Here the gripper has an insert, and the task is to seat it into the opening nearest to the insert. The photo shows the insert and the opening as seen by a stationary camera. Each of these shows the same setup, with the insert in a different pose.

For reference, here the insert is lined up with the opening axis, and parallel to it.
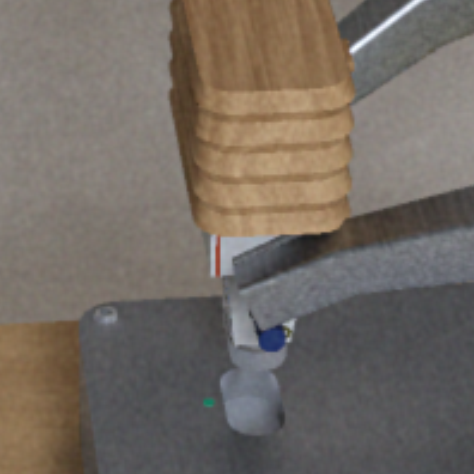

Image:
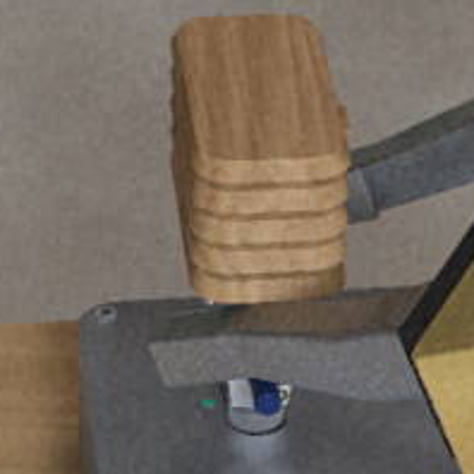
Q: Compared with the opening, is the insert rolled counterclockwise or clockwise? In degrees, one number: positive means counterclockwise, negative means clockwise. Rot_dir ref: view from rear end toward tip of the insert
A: -1
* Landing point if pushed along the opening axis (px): [252, 400]
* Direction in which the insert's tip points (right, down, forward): [-0.03, 0.87, 0.49]

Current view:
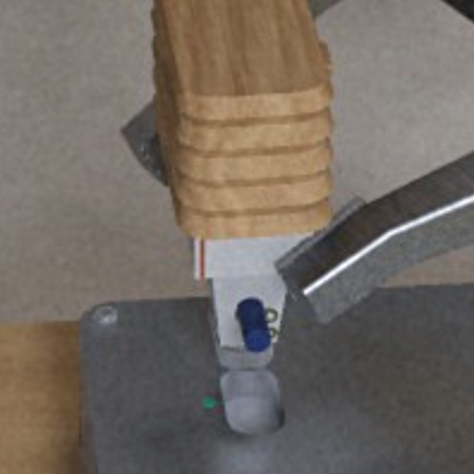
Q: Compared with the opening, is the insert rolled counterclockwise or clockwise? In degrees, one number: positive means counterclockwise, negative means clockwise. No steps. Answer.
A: 0
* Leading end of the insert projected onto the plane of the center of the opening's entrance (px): [240, 377]
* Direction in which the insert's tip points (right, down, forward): [-0.01, 0.87, 0.49]

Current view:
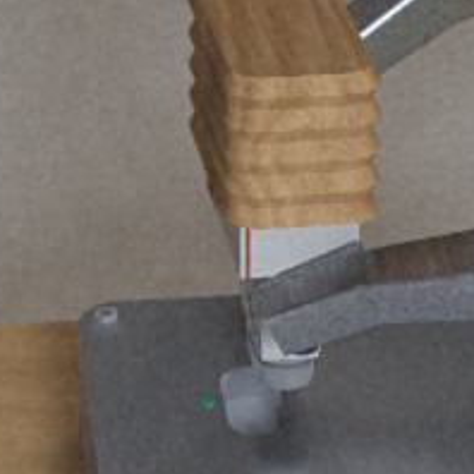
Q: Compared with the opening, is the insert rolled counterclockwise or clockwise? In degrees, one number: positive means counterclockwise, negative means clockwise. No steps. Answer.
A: 2
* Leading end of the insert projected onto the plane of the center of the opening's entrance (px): [278, 399]
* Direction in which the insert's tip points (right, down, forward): [-0.01, 0.93, 0.36]

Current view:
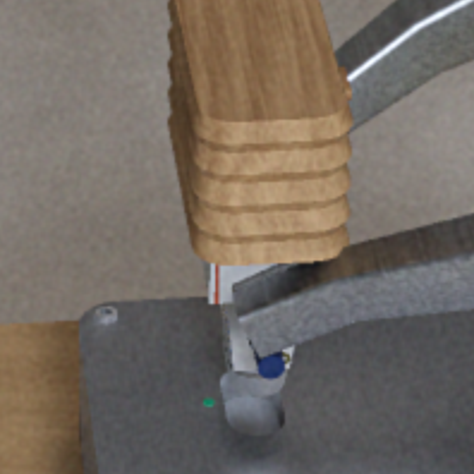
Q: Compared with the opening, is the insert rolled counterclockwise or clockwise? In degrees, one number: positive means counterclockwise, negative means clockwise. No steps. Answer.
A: 0
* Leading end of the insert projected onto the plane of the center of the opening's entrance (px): [252, 400]
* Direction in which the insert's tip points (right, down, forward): [-0.02, 0.87, 0.49]

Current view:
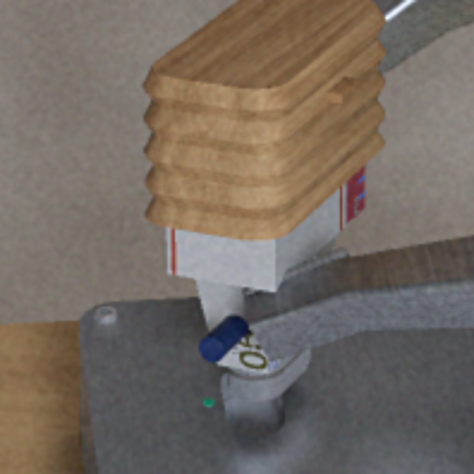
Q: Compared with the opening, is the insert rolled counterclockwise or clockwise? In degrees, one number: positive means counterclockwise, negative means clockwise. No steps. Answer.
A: -31
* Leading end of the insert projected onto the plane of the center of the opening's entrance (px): [268, 399]
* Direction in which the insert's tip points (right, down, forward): [0.00, 0.94, 0.35]
